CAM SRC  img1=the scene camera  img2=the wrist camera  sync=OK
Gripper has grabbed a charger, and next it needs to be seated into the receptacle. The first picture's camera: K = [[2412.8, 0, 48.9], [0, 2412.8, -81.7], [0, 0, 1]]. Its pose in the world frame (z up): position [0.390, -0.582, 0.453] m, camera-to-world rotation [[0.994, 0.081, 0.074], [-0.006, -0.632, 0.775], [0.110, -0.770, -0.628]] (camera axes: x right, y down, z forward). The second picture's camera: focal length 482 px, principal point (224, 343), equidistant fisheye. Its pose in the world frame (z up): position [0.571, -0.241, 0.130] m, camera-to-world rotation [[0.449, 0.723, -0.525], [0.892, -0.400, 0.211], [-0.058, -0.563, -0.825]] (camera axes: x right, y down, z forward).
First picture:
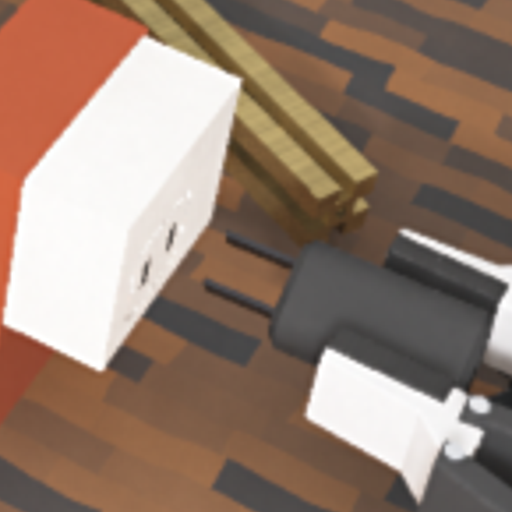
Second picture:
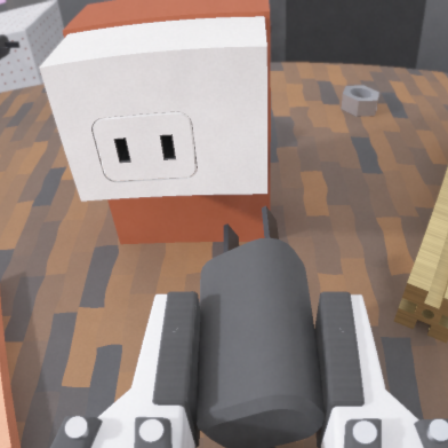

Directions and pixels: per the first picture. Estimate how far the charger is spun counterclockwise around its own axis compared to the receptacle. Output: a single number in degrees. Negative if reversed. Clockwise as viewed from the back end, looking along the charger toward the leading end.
29
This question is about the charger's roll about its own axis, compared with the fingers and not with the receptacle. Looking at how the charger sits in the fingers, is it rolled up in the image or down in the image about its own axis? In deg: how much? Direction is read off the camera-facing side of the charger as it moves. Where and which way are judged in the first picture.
29 degrees down
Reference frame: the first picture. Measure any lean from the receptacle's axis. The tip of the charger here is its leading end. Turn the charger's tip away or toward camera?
away
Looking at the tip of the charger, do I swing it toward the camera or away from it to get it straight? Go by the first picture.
Away
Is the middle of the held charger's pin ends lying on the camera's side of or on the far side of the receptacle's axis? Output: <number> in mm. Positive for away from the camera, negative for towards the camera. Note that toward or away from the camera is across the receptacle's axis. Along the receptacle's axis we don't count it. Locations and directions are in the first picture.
36.1
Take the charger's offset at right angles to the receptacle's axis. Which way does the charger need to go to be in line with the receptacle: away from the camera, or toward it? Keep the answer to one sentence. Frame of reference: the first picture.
It needs to go toward the camera.
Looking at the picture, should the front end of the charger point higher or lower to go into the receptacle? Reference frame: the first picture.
higher
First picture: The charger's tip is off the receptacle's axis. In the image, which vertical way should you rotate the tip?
Up
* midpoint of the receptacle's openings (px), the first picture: (158, 255)
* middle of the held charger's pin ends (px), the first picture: (215, 259)
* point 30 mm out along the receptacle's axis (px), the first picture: (279, 313)
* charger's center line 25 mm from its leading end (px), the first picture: (312, 301)
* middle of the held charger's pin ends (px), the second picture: (249, 221)
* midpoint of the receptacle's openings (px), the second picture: (145, 148)
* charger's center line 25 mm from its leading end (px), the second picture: (254, 286)
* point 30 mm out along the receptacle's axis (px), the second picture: (123, 220)
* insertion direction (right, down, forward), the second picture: [0.04, -0.83, 0.56]
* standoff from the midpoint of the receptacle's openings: 4.8 mm
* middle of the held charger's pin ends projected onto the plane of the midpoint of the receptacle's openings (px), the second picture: (249, 211)
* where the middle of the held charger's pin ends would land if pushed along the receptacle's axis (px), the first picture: (197, 251)
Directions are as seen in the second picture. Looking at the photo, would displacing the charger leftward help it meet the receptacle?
Yes
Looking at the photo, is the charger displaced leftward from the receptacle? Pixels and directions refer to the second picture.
No
